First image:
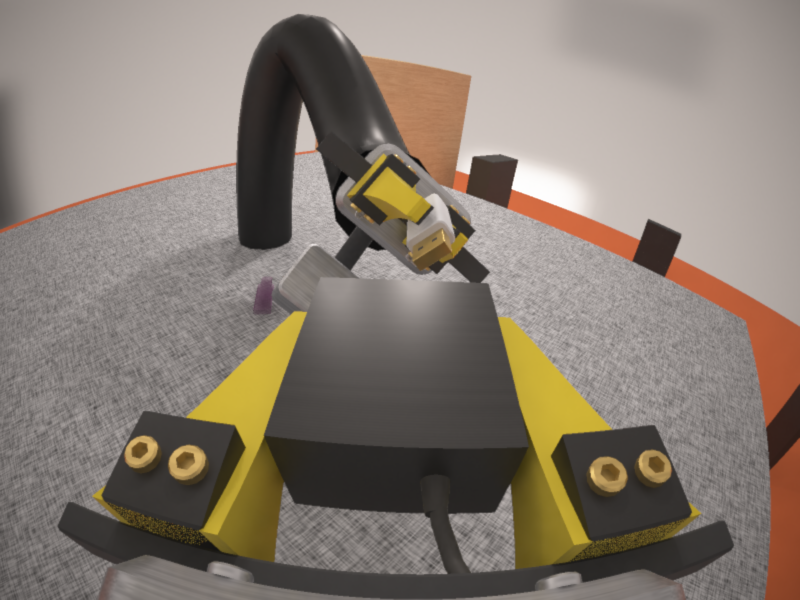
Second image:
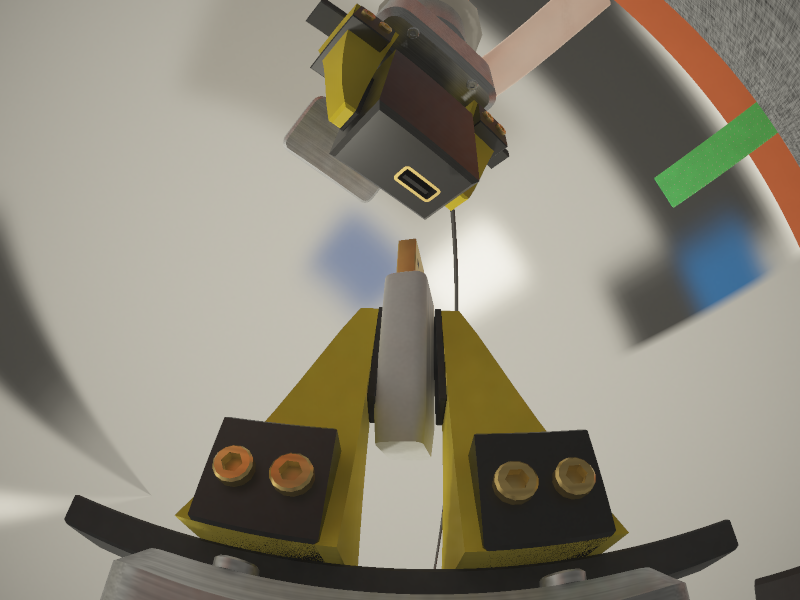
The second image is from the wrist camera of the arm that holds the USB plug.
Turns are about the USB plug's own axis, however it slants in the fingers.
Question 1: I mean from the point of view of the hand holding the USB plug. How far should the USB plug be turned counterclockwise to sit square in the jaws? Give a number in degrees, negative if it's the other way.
-12
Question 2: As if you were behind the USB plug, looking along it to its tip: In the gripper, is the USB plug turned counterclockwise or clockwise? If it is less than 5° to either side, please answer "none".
Counterclockwise
